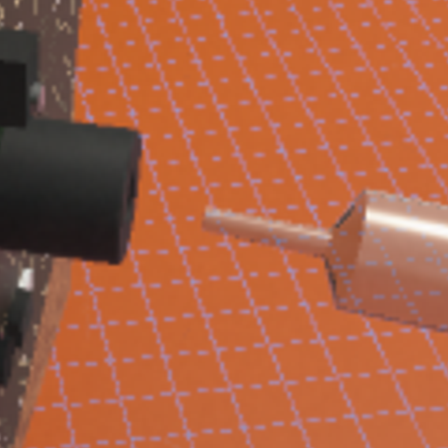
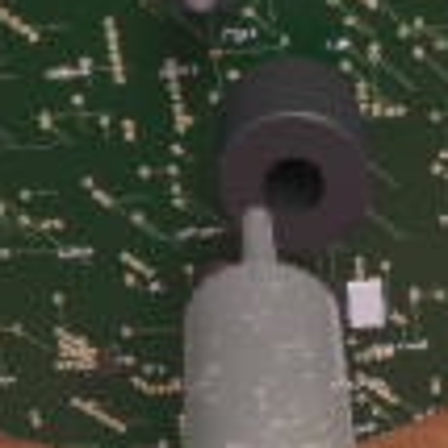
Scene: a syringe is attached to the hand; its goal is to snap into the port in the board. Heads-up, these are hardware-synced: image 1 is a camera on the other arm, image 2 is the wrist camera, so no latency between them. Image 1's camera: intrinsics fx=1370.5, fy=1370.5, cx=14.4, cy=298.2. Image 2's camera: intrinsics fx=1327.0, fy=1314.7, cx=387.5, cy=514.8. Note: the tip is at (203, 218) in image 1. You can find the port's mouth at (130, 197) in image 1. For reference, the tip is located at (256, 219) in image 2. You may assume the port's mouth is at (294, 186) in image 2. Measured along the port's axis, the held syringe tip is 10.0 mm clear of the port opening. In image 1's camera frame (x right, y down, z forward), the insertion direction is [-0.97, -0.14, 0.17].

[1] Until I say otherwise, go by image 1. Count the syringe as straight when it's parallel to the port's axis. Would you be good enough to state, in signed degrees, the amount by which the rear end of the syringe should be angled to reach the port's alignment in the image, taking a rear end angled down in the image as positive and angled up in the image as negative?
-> -5°

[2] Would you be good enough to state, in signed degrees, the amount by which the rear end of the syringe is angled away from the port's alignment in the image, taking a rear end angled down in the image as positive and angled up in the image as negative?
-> +5°

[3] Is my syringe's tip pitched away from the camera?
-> No.

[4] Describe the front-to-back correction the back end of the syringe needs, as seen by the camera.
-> Leaning toward the camera

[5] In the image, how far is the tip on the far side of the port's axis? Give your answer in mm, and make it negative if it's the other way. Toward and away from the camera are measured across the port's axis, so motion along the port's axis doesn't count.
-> -4
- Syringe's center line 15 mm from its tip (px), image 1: (321, 243)
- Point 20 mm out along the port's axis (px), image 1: (285, 217)
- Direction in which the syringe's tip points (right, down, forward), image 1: [-0.97, -0.21, 0.09]
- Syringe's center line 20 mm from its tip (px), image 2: (263, 333)
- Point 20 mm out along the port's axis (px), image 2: (298, 272)
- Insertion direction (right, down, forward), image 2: [-0.08, -0.65, 0.76]
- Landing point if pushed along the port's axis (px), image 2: (256, 178)
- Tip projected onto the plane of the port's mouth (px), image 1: (125, 208)
